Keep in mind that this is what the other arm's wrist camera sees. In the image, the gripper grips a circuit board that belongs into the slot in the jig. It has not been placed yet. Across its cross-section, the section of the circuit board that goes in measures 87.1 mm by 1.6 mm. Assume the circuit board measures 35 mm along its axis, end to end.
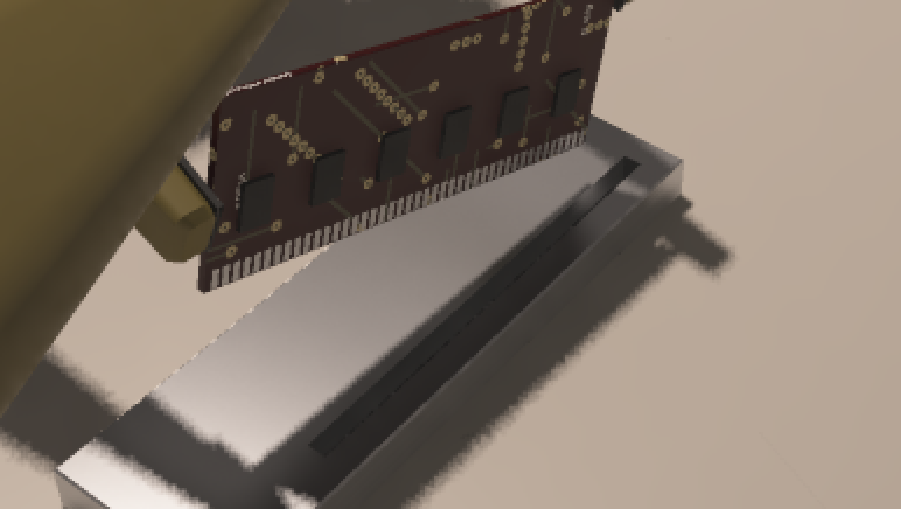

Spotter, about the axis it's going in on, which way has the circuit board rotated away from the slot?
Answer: Clockwise

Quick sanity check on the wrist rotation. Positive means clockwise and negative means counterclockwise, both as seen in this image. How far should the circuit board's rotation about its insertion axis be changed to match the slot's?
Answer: -8°

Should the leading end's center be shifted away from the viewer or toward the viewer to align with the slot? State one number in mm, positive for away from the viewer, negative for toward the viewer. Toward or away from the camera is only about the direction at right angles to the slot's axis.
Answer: -2.0

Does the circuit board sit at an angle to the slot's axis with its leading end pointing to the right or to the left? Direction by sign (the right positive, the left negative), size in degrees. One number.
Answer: -9

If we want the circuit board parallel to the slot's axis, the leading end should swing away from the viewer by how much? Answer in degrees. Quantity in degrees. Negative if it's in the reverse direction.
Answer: +11

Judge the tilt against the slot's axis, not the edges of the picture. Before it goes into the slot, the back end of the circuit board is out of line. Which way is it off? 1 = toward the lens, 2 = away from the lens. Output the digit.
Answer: 2

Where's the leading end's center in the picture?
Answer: (410, 209)

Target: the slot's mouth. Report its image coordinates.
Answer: (489, 291)

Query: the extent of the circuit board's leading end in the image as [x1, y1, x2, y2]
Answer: [208, 144, 576, 290]

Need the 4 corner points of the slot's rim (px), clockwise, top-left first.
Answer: (307, 445), (624, 155), (641, 164), (325, 457)

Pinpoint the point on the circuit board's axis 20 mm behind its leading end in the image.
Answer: (426, 109)

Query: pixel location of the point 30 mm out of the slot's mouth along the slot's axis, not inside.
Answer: (489, 167)

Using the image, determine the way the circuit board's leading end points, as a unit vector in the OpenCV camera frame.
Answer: [-0.19, 0.87, 0.46]

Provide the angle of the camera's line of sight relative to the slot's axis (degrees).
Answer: 43

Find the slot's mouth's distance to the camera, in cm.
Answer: 30.4 cm

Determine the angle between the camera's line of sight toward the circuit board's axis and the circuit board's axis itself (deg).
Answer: 57

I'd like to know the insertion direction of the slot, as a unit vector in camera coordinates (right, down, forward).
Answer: [-0.05, 0.77, 0.64]

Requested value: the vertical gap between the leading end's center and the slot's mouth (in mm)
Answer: 18.8

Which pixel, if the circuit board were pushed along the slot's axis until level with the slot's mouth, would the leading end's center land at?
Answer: (413, 285)
